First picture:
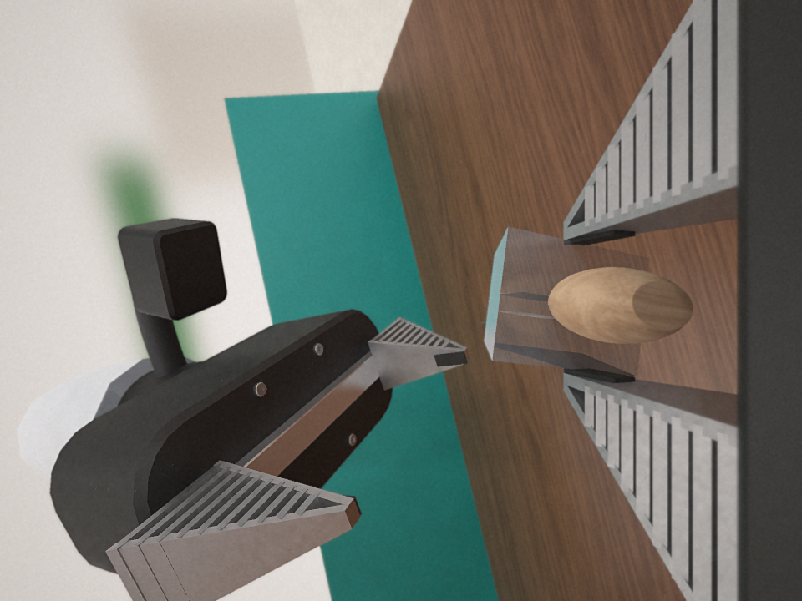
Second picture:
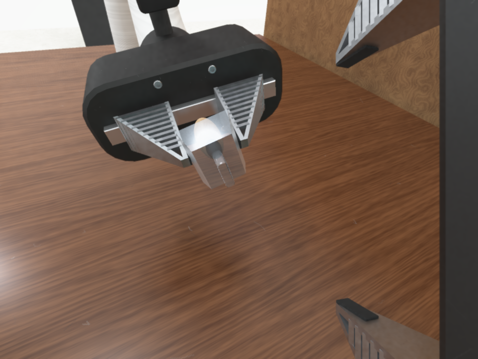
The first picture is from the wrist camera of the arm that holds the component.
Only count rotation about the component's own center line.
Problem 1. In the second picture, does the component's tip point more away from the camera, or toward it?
Toward

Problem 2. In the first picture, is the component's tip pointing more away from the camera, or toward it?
Away

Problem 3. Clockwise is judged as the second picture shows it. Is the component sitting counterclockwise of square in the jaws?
Yes
